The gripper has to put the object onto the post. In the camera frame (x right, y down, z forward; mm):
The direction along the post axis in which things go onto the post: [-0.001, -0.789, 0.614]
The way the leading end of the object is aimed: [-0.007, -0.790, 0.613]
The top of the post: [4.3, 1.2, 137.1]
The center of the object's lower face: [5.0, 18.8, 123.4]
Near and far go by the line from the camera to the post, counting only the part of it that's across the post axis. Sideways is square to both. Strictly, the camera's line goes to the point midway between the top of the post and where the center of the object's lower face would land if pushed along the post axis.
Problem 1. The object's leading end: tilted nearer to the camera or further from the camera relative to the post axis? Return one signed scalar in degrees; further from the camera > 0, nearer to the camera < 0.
0
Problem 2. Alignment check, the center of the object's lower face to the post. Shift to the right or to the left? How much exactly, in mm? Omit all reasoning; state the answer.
0.7 mm left
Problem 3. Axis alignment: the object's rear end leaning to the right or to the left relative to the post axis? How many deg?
0 deg
